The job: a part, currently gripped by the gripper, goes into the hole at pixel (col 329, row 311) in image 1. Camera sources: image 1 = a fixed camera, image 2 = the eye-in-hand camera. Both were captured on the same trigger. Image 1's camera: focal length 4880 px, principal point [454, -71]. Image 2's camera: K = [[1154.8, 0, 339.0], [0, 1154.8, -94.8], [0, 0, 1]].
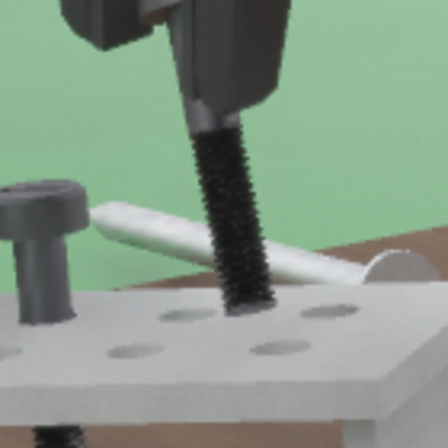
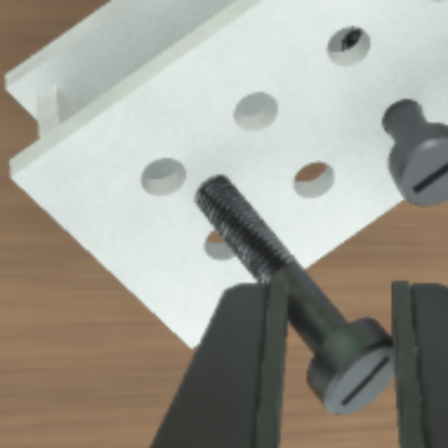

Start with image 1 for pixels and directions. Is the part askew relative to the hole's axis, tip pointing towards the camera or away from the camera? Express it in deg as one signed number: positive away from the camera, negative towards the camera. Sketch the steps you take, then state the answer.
If it were straight, the part would be seen about 78° from end-on
It's seen about 98° from end-on
Its back end leans 98 - 78 = 20° away from the camera, so its tip points towards the camera
Answer: -20
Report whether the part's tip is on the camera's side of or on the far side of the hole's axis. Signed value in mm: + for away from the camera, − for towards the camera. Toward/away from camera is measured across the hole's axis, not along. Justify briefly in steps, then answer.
Image 1: tip at [251, 310], hole at [329, 311]
Image 2: tip at [211, 190], hole at [225, 242]
Let g be the gap along the axis, d the offset away from image 1's camera, and s the offset to the right in image 1
s ≈ -6.9 mm
In image 1 it looks 0.7 mm out along the axis: 0.98 g + 0.21 d = 0.7
In image 2 it looks 0.2 mm across the axis (right is positive): 0.65 d - 0.76 s = 0.2
Solving: g = 2.4 mm, d = -7.8 mm
Answer: -7.8
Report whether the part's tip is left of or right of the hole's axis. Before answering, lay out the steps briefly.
Tip at [251, 310], hole at [329, 311]
Gap along the axis ≈ 2.5 mm
Pushed straight in, it lands at [253, 338]
Its miss has a component of 77.8 px left
Scale that way ≈ 11.33 px/mm
Offset = 77.8 / 11.33 = 6.9 mm
Answer: left
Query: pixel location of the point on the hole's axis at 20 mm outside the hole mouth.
[308, 91]
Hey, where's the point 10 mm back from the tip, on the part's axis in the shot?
[229, 199]
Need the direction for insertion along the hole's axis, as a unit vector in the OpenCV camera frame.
[0.09, 0.99, 0.14]
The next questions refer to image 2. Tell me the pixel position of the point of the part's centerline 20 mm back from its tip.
[304, 305]
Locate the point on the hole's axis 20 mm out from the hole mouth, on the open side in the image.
[261, 360]
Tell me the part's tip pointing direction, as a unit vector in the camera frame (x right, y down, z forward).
[-0.58, -0.45, 0.68]
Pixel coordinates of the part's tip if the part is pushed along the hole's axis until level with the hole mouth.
[207, 178]
